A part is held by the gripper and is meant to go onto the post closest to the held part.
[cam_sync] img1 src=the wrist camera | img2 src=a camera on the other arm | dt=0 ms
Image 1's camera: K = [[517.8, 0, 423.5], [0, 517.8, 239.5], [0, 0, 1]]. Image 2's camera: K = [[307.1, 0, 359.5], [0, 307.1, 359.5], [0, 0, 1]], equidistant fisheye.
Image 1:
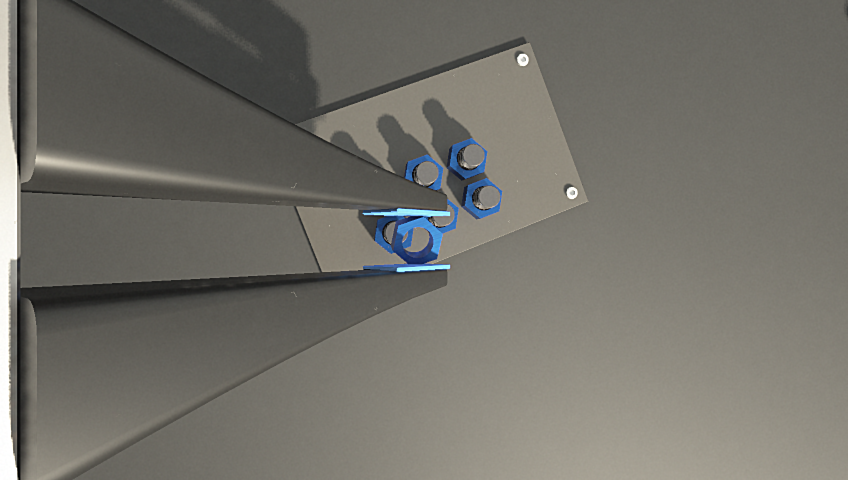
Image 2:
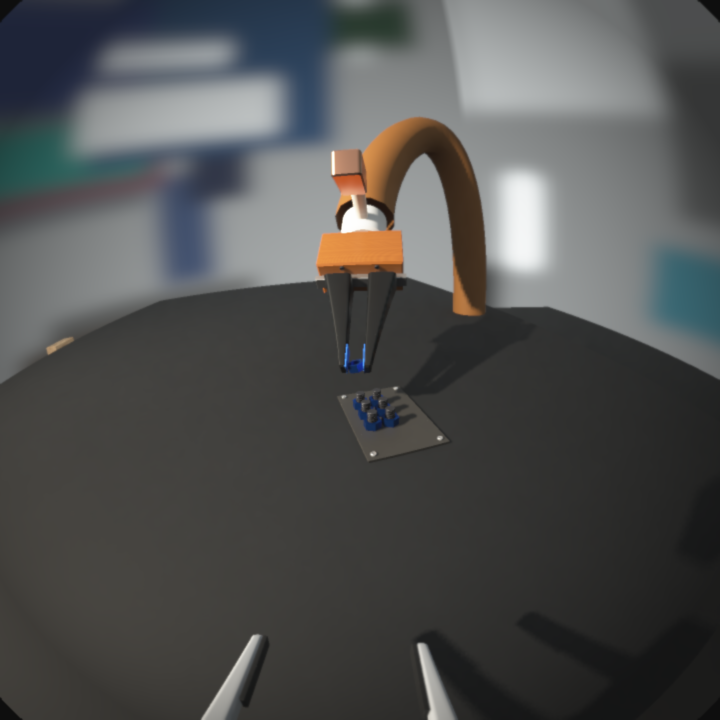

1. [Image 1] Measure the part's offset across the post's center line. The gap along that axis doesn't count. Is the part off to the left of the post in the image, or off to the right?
It's off to the right.
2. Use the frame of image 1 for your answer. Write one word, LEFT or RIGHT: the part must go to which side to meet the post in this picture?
LEFT
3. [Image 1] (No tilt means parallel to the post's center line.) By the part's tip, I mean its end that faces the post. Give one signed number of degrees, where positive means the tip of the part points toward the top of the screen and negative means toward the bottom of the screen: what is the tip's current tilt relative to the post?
12
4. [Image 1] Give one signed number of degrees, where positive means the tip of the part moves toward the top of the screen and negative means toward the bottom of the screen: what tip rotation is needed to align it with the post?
-12
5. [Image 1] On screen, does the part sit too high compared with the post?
No
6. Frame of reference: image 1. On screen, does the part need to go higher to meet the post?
Yes
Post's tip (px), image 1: (396, 232)
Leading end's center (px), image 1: (414, 237)
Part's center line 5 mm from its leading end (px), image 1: (417, 241)
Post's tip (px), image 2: (360, 392)
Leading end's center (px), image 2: (356, 370)
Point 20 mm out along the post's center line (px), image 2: (359, 371)
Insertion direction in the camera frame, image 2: [0.04, 0.93, 0.36]
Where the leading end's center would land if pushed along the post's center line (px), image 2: (358, 394)
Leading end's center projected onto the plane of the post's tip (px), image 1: (405, 237)
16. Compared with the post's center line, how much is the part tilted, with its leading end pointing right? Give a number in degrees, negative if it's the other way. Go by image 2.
12
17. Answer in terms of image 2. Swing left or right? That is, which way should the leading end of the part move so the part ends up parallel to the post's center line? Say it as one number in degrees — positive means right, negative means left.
-12
